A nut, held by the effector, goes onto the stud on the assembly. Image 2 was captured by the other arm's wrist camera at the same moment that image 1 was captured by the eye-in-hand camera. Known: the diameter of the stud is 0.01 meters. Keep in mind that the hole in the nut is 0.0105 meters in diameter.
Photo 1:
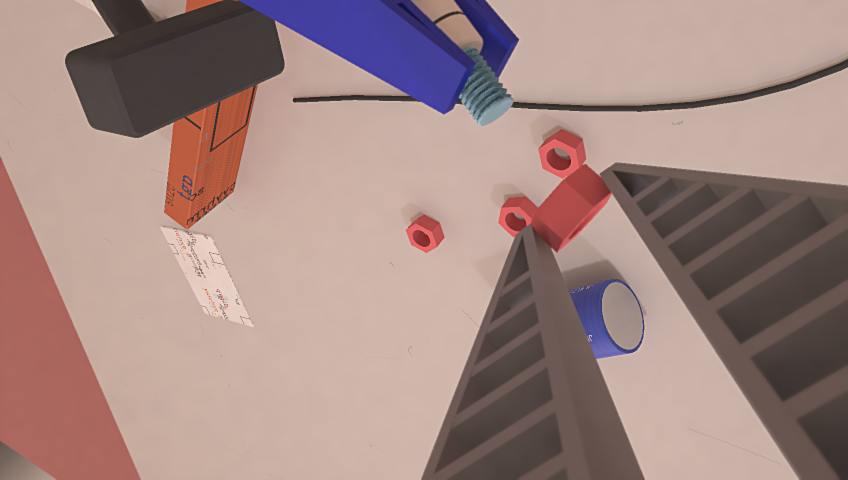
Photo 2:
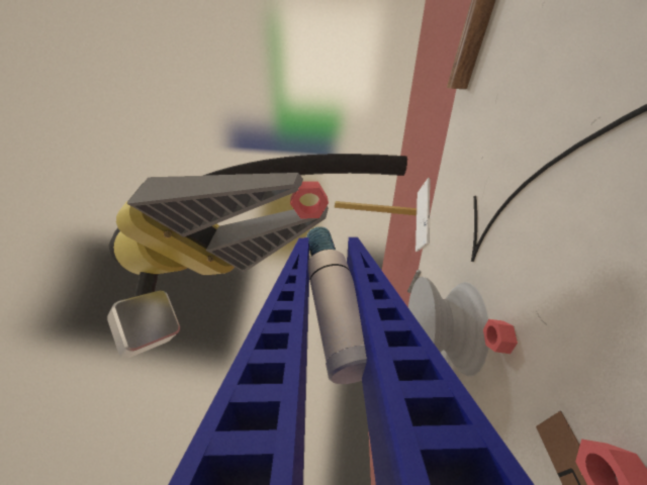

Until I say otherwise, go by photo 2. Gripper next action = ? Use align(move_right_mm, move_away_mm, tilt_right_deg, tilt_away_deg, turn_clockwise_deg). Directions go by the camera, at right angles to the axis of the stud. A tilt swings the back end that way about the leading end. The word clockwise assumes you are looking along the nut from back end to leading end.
align(0.0, 0.0, -5, -11, 0)
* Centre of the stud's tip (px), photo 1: (496, 113)
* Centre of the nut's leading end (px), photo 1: (556, 195)
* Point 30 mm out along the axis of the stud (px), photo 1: (575, 221)
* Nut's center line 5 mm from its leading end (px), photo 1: (573, 210)
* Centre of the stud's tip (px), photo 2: (318, 235)
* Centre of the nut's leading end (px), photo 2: (309, 203)
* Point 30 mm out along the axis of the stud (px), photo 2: (307, 195)
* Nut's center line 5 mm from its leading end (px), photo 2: (309, 199)
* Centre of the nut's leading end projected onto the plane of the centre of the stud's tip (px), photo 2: (318, 235)
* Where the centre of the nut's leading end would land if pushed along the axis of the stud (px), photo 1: (496, 113)
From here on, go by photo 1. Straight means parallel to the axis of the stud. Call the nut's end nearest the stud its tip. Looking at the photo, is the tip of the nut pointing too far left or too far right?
It's pointing too far left.
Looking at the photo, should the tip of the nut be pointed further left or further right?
It should be pointed further right.
